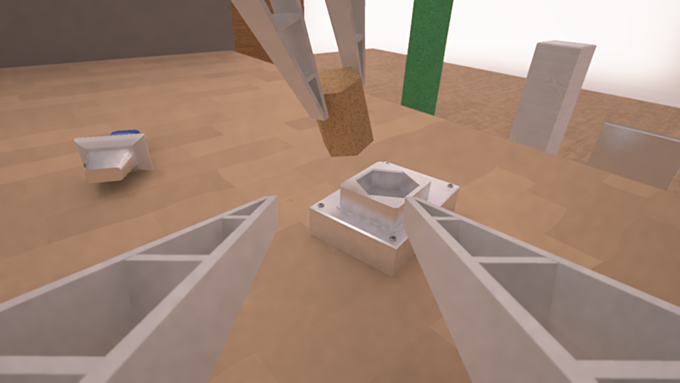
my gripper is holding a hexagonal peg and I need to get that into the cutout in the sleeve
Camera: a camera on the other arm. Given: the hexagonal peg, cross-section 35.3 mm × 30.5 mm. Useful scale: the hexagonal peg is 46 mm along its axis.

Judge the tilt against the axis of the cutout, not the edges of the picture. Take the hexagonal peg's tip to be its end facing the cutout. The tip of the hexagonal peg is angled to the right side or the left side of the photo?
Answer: It is angled to the right side.
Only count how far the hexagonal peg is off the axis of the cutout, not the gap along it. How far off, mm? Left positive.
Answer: 28 mm
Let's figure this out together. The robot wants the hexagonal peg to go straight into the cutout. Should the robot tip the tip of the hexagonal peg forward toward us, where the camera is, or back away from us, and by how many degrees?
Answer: Forward toward us, 15 degrees.
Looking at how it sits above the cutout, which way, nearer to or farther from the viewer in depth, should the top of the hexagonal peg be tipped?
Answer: Away from the viewer
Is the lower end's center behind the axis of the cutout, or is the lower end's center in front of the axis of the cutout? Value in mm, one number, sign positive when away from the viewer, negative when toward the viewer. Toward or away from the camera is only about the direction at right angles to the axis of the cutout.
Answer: 19
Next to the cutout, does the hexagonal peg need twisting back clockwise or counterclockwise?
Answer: counterclockwise
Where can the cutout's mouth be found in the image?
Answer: (386, 182)
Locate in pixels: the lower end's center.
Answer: (348, 141)
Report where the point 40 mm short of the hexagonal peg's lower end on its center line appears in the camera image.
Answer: (334, 88)
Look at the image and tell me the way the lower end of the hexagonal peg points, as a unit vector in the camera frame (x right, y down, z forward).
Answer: [0.23, 0.71, 0.67]
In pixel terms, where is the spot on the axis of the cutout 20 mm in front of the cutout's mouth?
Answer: (390, 154)
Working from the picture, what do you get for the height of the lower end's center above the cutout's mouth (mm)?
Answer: 18 mm
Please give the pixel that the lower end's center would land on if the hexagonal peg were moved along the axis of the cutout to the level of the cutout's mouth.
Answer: (347, 166)
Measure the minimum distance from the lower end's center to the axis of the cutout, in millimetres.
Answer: 34 mm
